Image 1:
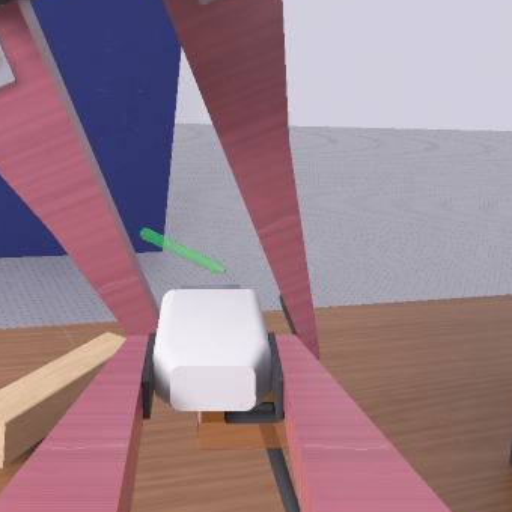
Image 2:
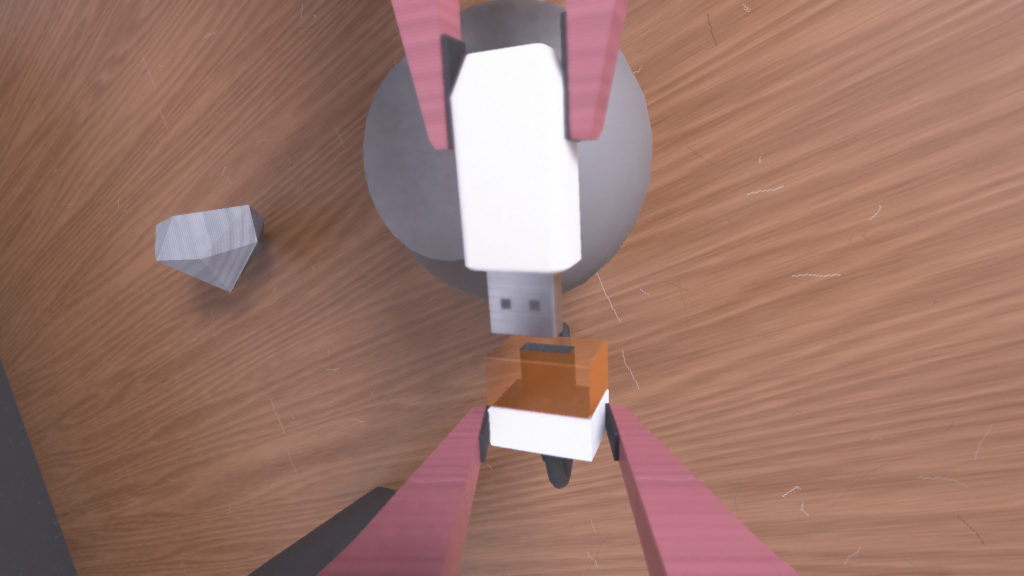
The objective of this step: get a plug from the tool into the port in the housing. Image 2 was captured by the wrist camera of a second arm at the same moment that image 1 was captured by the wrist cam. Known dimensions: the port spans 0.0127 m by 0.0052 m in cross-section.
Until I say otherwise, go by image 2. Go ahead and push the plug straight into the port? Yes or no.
No. Shift the plug 3.9 mm right and 34.1 mm to the far side. Then push it straight in.
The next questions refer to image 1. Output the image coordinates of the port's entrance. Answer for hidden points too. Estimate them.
(252, 412)
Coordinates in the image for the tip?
(210, 295)
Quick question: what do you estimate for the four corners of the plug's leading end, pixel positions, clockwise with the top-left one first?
(181, 284), (239, 284), (240, 305), (182, 305)
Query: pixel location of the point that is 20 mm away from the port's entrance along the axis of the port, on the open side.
(257, 456)
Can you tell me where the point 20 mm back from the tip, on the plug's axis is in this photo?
(211, 328)
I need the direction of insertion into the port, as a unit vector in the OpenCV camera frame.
[0.05, -0.13, 0.99]
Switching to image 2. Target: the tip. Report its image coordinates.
(527, 332)
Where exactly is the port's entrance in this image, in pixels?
(546, 348)
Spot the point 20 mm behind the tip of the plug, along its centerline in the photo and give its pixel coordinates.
(520, 218)
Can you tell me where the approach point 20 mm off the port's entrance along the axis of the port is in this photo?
(542, 267)
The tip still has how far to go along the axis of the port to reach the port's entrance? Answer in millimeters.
15.8 mm
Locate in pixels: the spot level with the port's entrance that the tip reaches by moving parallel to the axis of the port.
(532, 414)
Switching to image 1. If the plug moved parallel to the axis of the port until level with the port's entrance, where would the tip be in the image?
(210, 273)
